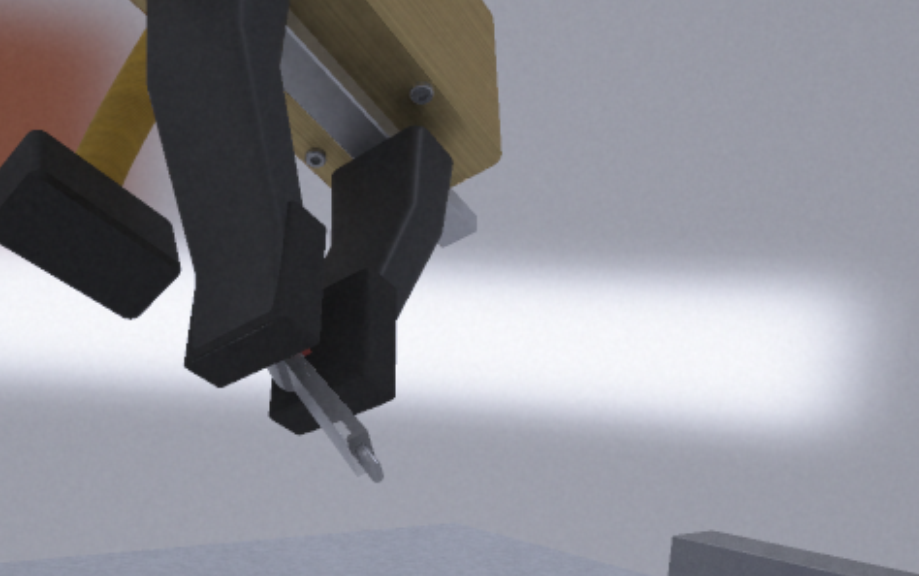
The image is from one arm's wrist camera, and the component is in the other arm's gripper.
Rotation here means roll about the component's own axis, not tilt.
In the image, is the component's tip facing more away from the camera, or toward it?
toward
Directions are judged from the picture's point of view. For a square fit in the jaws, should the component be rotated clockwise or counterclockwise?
counterclockwise
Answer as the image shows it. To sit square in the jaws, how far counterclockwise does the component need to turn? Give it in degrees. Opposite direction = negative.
29.9
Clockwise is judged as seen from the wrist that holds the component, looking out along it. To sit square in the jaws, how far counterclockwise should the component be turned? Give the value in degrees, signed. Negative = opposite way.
-29.9
